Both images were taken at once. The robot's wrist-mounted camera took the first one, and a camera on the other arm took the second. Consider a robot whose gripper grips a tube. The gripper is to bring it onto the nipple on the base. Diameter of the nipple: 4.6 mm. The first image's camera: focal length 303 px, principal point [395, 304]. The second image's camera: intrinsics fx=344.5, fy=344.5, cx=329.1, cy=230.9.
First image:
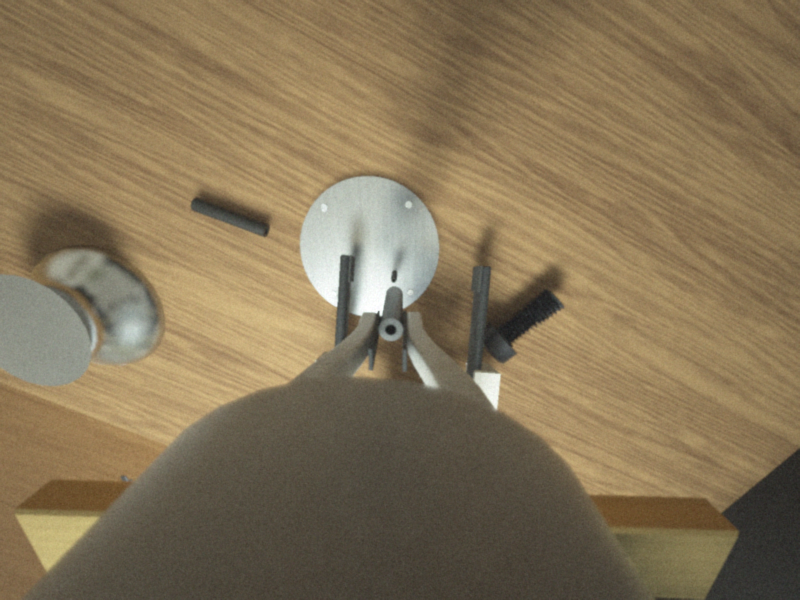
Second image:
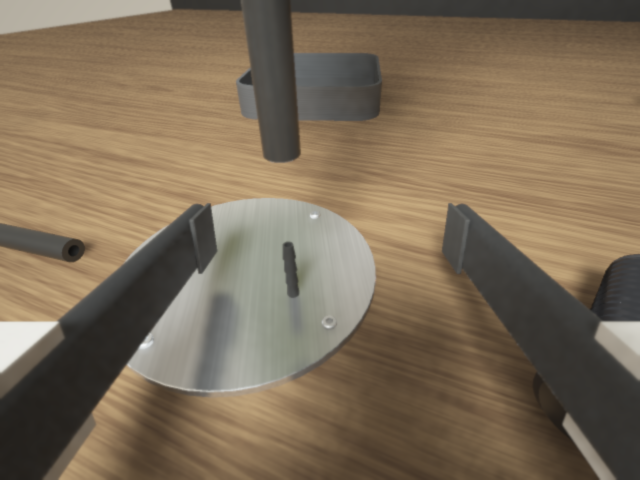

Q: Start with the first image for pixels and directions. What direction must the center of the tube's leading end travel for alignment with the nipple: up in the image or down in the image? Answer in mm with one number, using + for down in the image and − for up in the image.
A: -0.3

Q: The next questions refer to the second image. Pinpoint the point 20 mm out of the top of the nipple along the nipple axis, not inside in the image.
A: [281, 191]

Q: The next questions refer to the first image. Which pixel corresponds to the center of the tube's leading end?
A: [394, 294]

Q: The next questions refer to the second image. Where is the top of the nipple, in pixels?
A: [287, 244]

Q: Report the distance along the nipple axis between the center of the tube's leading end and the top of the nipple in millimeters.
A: 31.5 mm

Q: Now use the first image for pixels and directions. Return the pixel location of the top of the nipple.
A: [393, 280]

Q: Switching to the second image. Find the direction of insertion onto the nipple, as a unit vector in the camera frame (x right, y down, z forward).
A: [0.01, 0.79, 0.61]

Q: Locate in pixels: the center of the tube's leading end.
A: [282, 155]

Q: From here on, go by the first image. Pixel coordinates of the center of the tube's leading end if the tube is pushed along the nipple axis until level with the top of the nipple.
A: [395, 280]

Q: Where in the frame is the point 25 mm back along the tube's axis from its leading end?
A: [392, 308]

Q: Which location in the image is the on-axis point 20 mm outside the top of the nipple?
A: [392, 288]

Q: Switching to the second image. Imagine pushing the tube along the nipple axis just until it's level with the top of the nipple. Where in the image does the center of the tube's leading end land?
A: [291, 245]

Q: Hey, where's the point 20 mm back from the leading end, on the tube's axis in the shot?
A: [273, 75]
